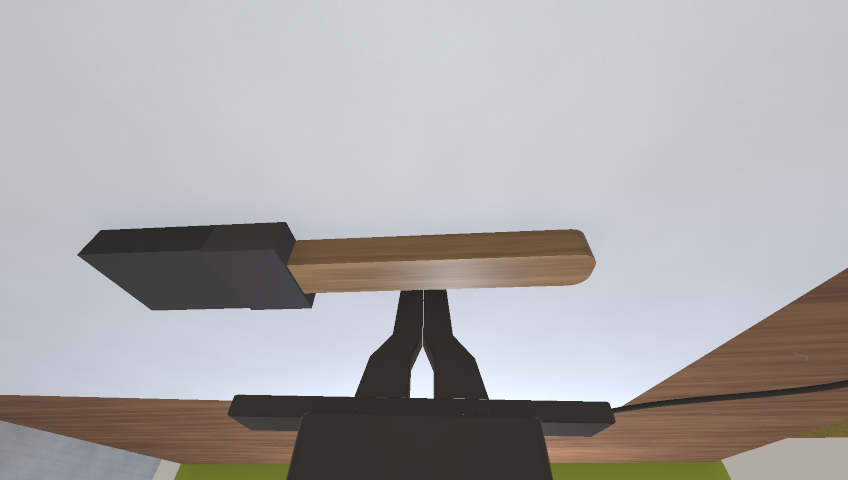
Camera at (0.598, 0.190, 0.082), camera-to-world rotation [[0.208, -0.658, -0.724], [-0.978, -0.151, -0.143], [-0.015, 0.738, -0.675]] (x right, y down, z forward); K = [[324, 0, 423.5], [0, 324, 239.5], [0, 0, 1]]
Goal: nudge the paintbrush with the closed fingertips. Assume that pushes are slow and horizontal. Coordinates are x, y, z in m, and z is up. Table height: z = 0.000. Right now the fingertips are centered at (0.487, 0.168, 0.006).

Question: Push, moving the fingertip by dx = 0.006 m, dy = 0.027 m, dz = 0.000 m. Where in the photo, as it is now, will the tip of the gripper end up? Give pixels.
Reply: (359, 272)

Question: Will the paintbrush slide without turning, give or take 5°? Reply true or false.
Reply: false

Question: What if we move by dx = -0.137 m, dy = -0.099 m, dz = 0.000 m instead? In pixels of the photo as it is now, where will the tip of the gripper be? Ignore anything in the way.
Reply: (513, 404)

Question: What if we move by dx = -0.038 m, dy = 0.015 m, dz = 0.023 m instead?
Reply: (371, 376)

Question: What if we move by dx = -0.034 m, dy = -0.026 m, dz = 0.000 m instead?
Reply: (460, 333)
